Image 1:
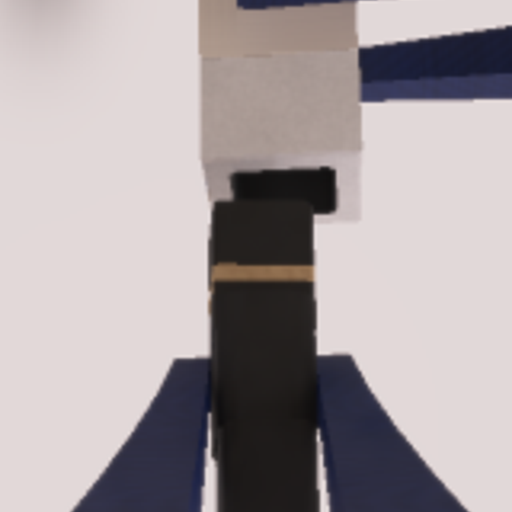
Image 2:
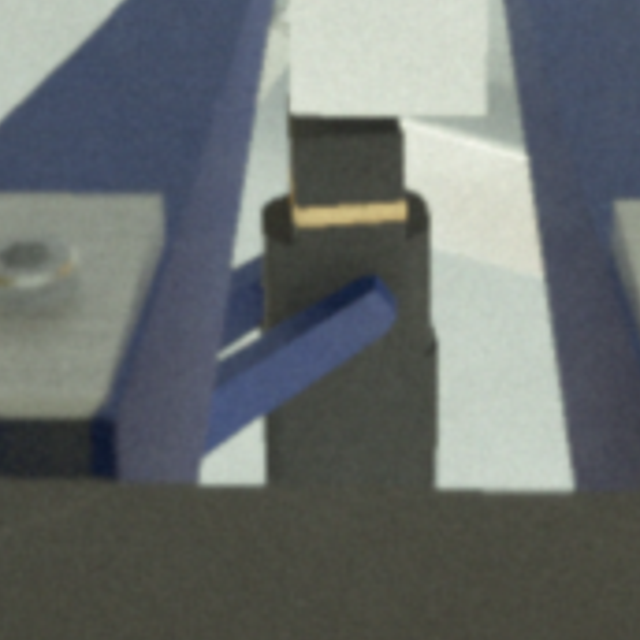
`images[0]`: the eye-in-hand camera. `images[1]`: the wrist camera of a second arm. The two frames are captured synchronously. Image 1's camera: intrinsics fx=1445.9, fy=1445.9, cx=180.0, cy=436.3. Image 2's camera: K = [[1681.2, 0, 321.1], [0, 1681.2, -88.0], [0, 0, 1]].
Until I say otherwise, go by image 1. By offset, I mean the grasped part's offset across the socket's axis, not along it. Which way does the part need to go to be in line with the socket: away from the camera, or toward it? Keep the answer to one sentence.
It needs to go away from the camera.
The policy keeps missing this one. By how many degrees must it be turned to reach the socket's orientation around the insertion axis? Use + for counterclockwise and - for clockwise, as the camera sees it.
8°
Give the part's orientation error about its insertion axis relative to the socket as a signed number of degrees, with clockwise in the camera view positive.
8°
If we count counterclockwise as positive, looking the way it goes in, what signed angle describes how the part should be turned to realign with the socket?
8°
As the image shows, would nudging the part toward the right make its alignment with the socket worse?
No
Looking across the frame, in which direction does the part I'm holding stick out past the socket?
To the left.
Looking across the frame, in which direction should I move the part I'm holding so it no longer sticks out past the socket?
To the right.
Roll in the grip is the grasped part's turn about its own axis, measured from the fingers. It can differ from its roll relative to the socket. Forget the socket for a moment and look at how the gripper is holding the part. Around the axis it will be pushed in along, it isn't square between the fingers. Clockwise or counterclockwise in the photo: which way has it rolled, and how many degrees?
clockwise, 5 degrees
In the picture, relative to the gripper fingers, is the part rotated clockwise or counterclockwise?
It's rotated clockwise.
